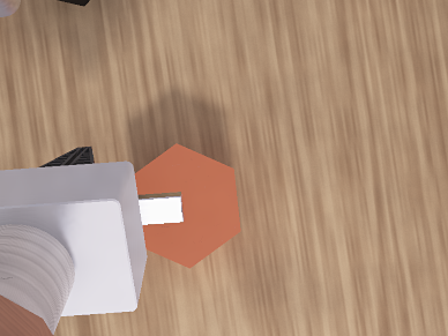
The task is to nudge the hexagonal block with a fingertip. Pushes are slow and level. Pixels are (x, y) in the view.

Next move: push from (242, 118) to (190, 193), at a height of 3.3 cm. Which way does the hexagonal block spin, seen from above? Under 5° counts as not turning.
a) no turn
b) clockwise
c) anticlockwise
a
